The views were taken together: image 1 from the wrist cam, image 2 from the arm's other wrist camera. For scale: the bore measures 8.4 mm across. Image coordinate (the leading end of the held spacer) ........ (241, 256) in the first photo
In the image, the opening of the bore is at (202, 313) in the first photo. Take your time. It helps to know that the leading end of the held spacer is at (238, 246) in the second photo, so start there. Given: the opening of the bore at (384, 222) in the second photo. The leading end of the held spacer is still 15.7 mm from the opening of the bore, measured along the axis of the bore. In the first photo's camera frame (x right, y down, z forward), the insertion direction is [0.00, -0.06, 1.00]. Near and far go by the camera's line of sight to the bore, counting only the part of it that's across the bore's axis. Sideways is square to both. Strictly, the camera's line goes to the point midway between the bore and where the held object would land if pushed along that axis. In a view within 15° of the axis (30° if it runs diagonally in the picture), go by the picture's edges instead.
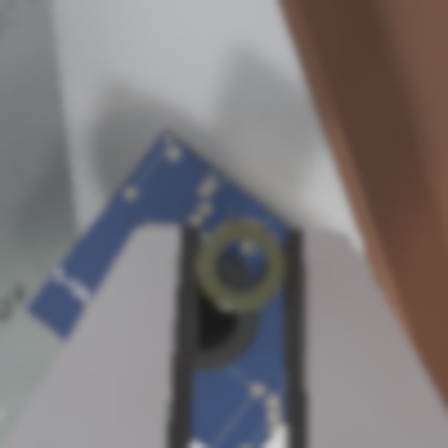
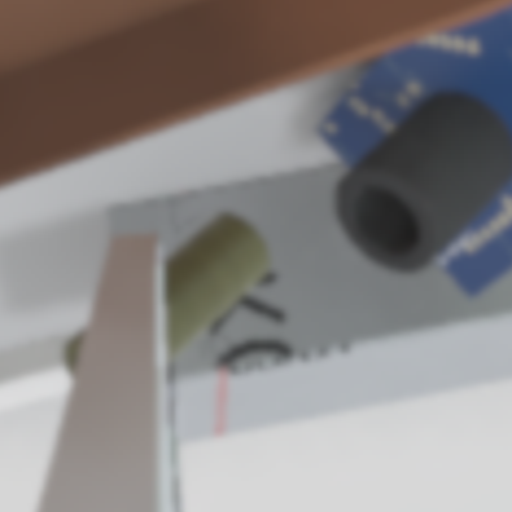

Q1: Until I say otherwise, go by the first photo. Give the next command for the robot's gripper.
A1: Shift the held spacer 4.5 mm left and 7.4 mm toward the bottom of the picture. Then push it straight in.
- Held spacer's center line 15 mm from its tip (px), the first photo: (241, 262)
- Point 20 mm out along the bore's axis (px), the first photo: (197, 331)
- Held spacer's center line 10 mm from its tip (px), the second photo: (178, 299)
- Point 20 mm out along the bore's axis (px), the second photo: (276, 327)
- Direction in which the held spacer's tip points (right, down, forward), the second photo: [0.63, -0.55, 0.55]
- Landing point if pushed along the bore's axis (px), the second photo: (324, 167)
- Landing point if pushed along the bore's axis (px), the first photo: (242, 248)
